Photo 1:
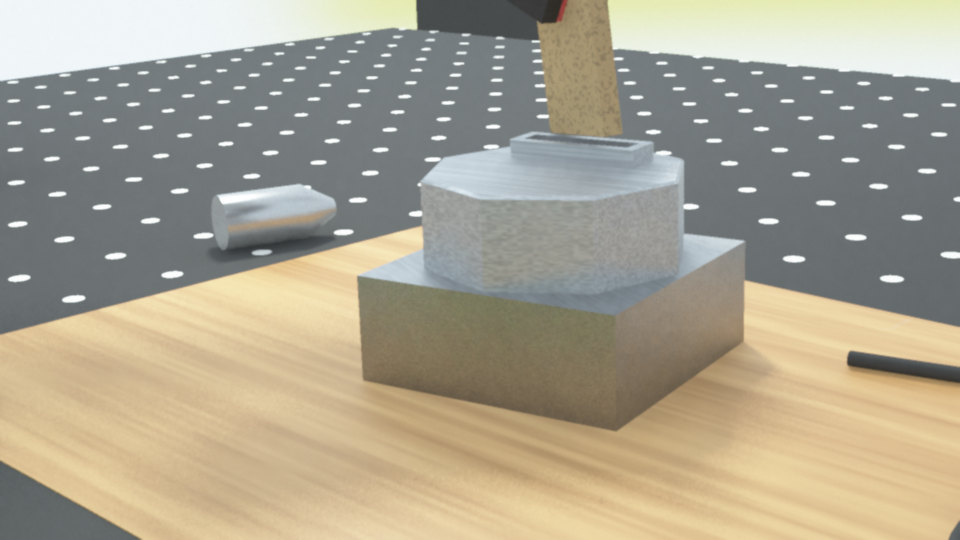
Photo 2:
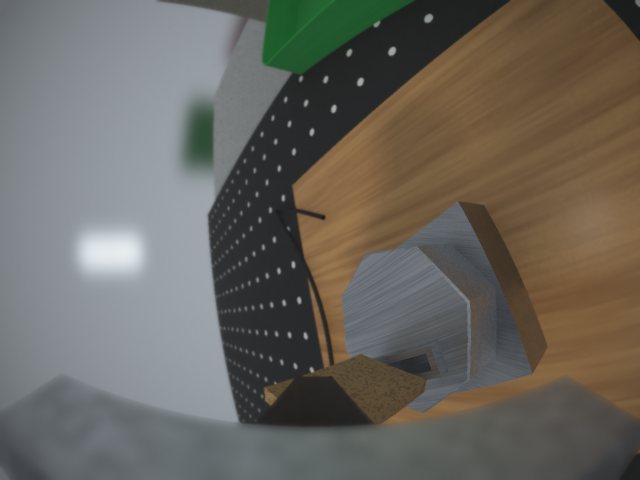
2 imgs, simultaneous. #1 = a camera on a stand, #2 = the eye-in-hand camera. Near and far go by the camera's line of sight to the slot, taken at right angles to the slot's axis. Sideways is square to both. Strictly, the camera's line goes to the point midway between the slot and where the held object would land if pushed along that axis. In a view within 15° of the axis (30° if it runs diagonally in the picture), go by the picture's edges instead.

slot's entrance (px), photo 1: [580, 140]
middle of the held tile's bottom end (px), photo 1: [585, 133]
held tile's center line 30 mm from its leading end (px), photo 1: [573, 30]
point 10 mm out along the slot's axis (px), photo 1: [580, 106]
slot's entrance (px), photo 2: [397, 369]
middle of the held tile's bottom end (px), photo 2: [391, 372]
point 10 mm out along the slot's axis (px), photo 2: [380, 378]
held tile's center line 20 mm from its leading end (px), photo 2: [358, 389]
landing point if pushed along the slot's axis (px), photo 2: [394, 370]
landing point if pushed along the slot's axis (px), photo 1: [585, 141]
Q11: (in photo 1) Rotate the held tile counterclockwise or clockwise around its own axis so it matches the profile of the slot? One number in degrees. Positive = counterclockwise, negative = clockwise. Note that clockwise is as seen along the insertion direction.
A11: +32
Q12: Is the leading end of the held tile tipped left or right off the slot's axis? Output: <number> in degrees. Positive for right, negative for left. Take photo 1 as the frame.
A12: +6
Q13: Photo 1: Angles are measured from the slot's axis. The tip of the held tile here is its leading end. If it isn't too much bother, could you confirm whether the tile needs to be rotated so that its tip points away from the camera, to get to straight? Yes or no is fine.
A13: Yes
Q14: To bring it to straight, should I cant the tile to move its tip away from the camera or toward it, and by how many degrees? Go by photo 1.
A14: Tip away from the camera, 5°
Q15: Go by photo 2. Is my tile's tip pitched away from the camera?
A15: Yes.
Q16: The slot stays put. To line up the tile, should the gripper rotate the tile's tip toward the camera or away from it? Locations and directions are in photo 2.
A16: Rotate the tip 7° toward the camera.
